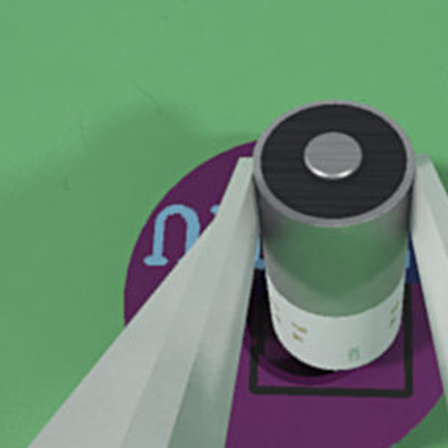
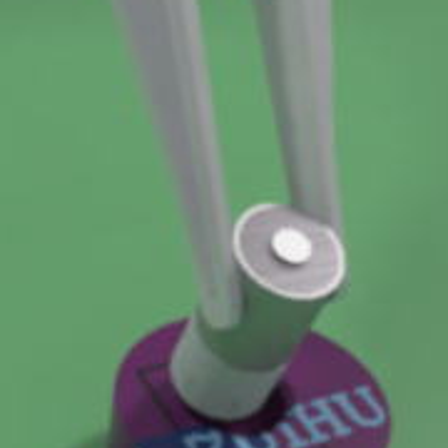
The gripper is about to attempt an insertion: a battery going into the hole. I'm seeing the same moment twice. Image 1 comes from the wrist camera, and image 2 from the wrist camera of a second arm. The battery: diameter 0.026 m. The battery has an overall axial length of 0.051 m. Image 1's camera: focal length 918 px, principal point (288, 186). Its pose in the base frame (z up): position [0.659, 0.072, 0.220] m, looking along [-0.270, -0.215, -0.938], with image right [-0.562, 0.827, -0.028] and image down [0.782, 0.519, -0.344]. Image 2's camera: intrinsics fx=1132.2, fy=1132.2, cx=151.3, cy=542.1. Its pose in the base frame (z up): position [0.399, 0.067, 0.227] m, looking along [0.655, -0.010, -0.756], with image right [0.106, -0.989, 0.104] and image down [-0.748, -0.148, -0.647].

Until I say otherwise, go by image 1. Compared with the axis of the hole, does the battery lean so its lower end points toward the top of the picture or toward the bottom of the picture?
down

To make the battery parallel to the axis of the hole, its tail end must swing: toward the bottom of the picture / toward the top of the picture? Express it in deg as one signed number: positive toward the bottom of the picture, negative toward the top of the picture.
17

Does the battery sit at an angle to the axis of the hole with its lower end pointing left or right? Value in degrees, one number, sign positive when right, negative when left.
1

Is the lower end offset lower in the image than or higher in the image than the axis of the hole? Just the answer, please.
lower

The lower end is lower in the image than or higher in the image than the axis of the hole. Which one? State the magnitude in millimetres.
lower, 1.9 mm
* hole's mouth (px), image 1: (310, 309)
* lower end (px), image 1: (336, 311)
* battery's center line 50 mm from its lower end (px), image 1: (333, 158)
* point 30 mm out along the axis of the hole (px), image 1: (309, 273)
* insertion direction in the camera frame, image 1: [0.03, 0.34, 0.94]
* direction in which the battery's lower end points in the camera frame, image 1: [0.05, 0.60, 0.80]
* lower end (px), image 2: (219, 376)
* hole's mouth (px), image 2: (236, 395)
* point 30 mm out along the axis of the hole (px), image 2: (256, 302)
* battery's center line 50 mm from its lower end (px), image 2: (289, 249)
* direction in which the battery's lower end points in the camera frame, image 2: [-0.26, 0.43, 0.87]
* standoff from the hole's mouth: 6.7 mm
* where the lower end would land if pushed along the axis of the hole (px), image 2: (215, 395)
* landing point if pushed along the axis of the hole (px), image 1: (335, 318)
